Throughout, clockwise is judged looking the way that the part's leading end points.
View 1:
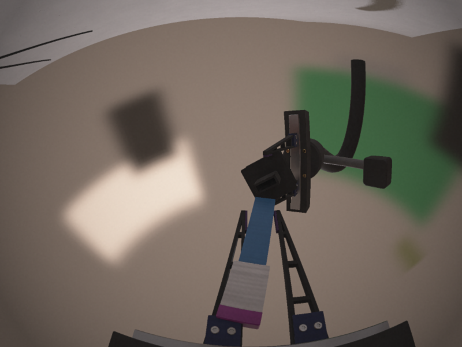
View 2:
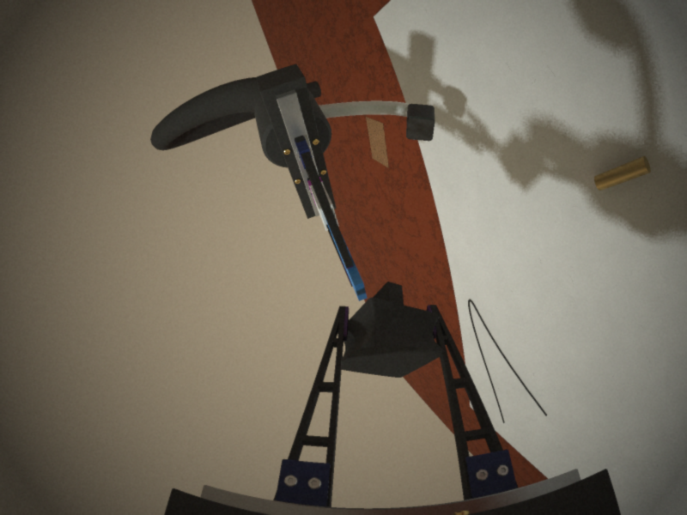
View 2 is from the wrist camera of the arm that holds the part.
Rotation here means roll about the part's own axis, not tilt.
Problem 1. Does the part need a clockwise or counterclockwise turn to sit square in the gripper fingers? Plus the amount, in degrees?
Counterclockwise, 26°

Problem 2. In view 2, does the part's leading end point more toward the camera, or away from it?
Away
